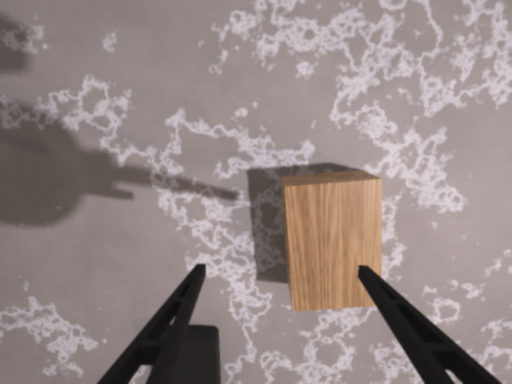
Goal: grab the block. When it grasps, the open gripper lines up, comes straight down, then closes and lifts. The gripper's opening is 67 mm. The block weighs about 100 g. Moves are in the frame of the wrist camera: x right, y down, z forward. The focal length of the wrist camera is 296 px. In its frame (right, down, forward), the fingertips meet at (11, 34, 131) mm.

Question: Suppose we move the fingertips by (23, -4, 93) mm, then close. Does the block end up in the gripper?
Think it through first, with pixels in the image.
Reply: Open fingertips: (256, 232) and (345, 233)
Their height above the table: -4 mm
Way in: a finger hits the block at (368, 259).
Answer: No
